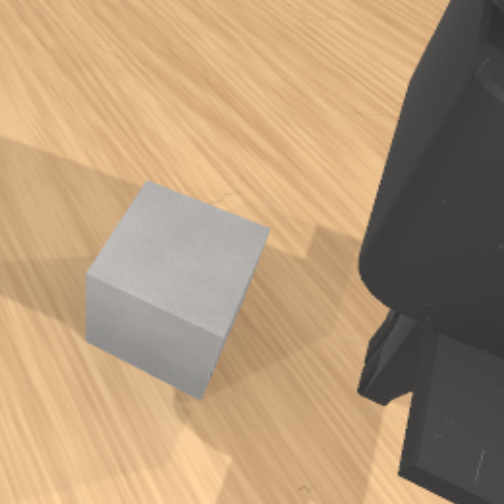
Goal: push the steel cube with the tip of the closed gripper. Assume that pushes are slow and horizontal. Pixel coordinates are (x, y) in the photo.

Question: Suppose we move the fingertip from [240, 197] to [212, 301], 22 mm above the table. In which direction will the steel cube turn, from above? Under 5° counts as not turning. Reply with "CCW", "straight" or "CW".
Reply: CW
